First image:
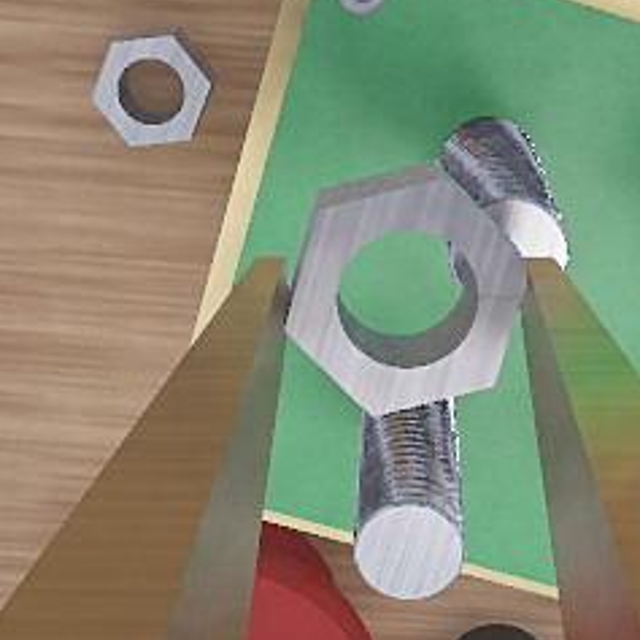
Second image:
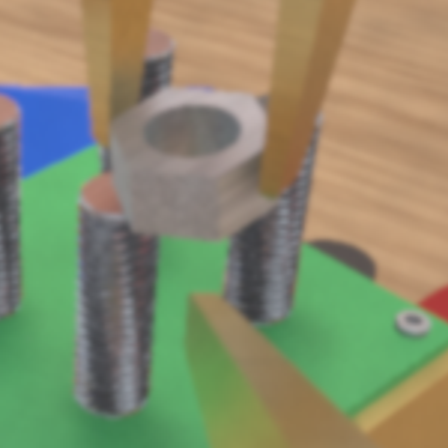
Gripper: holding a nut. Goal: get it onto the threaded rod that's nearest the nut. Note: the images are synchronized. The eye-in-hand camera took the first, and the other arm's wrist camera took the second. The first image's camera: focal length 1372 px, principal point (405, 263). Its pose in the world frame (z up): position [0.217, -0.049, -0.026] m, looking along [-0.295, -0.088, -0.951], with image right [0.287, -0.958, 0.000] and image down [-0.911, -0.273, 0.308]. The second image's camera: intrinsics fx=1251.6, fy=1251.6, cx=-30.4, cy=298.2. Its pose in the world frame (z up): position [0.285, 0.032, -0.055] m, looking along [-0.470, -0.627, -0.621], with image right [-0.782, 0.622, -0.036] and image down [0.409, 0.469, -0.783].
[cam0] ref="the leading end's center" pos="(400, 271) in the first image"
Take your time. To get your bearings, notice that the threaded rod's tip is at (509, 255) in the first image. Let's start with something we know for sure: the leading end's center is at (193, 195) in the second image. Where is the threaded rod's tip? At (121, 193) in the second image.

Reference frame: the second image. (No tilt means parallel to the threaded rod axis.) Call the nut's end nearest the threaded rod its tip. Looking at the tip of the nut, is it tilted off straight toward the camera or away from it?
Away

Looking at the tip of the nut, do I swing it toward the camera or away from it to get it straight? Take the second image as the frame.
Toward

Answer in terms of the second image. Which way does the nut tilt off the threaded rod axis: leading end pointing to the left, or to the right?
Right

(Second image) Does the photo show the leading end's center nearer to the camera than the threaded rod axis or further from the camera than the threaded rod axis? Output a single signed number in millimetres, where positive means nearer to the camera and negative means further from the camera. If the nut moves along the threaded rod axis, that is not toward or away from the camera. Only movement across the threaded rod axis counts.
4.0

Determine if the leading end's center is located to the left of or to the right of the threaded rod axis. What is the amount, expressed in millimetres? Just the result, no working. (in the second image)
Right, 9.7 mm

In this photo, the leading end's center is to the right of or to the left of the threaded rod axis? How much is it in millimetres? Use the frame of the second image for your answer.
Right, 9.7 mm
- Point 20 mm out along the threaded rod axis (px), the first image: (527, 329)
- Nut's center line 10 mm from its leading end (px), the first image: (407, 299)
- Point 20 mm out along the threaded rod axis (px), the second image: (127, 61)
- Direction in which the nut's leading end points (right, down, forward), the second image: [0.13, 0.76, 0.64]
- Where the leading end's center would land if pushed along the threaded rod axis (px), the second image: (192, 213)
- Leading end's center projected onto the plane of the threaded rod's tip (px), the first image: (400, 262)

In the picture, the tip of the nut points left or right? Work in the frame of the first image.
left

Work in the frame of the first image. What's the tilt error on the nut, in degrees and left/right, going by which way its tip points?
4.3° left
